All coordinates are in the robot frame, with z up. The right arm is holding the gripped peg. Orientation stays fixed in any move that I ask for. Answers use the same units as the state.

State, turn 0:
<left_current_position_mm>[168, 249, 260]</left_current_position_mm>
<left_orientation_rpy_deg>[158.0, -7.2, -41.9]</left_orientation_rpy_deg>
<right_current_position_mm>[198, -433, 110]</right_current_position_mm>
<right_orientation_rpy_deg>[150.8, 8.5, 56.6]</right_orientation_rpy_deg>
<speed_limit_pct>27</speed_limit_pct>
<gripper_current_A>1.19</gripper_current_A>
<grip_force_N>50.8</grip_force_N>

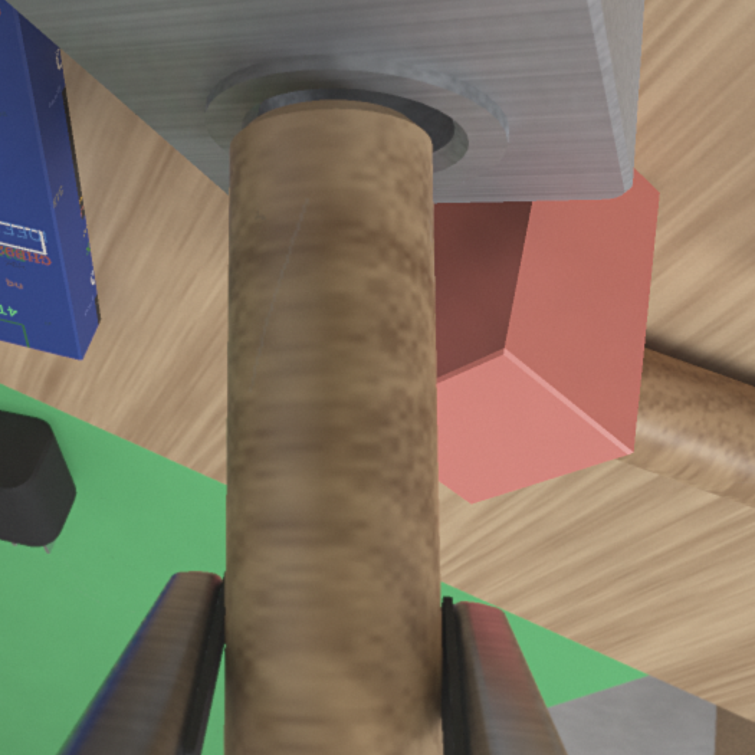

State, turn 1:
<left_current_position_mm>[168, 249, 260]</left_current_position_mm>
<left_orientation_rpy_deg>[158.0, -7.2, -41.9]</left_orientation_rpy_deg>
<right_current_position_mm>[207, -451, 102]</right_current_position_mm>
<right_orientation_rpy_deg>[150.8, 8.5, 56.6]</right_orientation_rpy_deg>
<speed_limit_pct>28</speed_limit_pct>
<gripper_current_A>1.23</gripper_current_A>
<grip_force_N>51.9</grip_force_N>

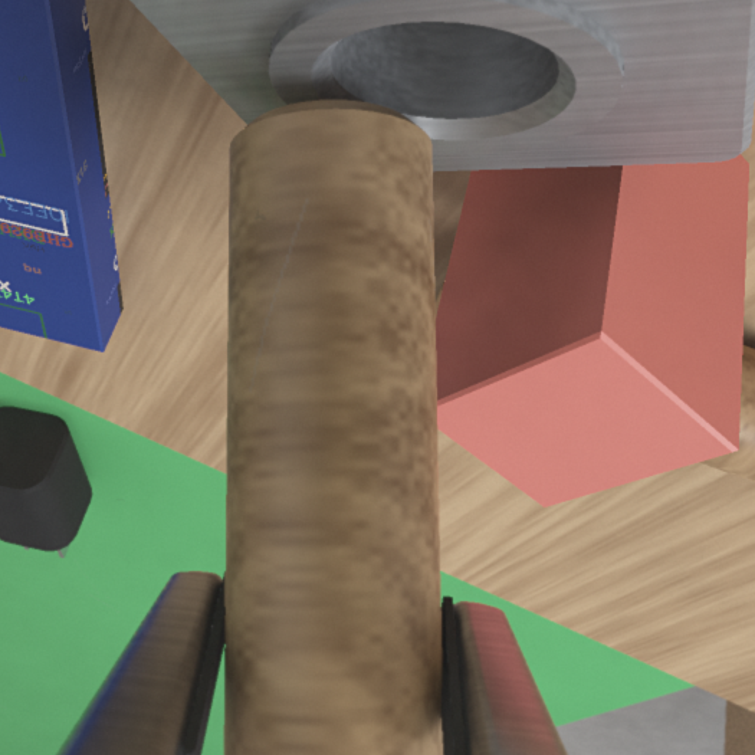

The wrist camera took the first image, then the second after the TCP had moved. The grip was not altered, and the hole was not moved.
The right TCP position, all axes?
[207, -451, 102]
